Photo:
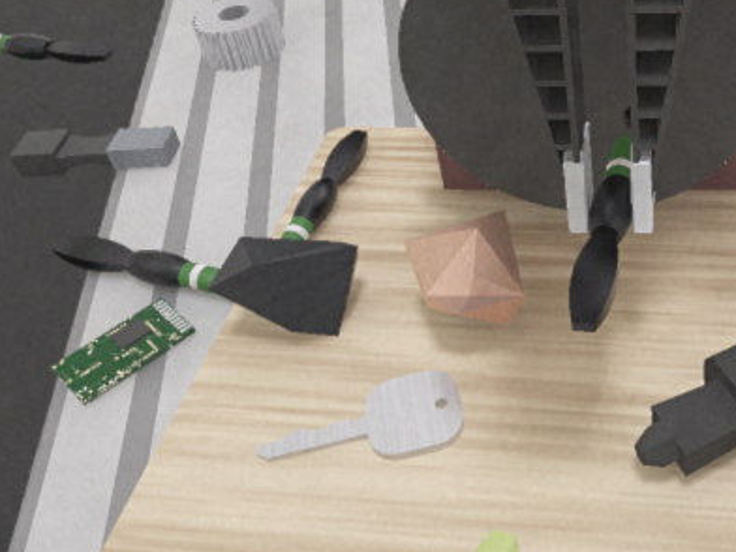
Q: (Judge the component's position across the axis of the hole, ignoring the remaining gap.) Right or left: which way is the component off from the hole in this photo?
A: It's off to the left.
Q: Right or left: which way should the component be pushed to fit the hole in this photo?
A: It should be pushed to the right.
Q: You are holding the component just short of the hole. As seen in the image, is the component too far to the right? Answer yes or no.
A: No
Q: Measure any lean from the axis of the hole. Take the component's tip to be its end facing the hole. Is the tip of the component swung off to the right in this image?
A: Yes.
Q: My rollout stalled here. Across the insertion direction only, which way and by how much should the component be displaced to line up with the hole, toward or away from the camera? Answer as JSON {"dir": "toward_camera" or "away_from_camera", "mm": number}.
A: {"dir": "away_from_camera", "mm": 3.2}
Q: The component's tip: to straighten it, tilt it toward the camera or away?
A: Toward, by 2°.
